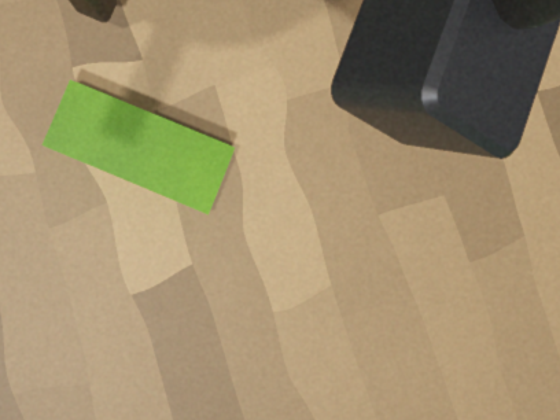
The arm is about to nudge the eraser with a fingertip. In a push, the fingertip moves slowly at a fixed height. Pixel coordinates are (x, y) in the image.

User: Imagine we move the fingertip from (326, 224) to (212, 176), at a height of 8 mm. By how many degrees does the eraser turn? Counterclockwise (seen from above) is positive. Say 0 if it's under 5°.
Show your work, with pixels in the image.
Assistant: In the image, it goes mostly left.
The center of mass is at (138, 147).
The push's line passes through the center of mass.
Pushing left, through the center of mass, slides it with almost no turn.
Answer: 0
